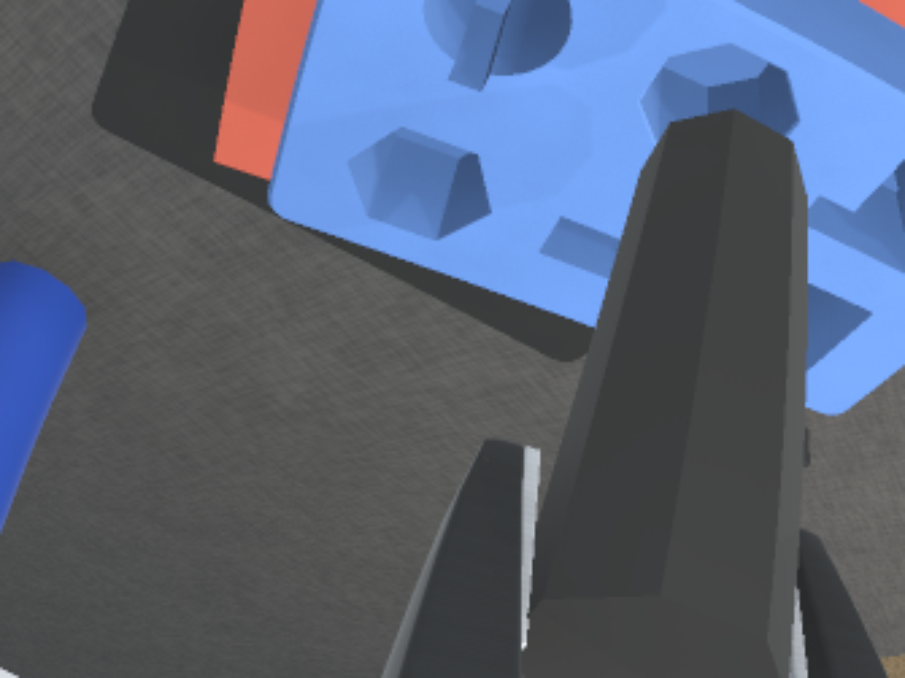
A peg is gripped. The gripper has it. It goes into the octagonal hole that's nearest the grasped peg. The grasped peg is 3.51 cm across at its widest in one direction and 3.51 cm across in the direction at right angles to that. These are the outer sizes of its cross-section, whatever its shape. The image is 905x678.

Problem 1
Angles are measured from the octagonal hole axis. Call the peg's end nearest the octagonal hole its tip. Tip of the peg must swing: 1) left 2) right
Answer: 1

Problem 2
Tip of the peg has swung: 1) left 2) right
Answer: 2

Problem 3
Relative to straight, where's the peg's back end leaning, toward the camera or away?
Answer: It's leaning toward the camera.
